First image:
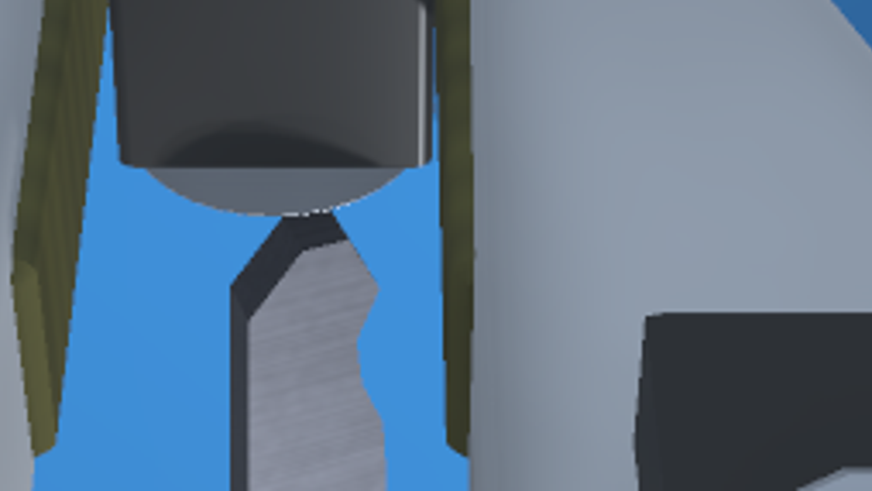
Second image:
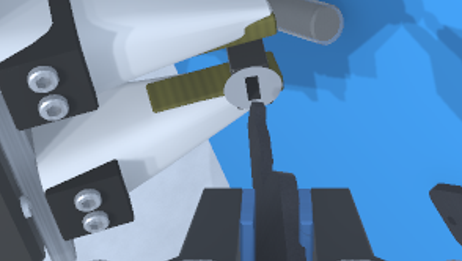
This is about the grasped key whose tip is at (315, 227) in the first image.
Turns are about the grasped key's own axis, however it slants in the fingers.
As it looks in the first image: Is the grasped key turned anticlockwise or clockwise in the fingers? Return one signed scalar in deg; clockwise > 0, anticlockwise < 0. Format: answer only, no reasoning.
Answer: -17

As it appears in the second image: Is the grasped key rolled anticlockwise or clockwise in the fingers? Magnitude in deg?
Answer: 17 deg clockwise

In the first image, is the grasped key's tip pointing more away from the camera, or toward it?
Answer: toward
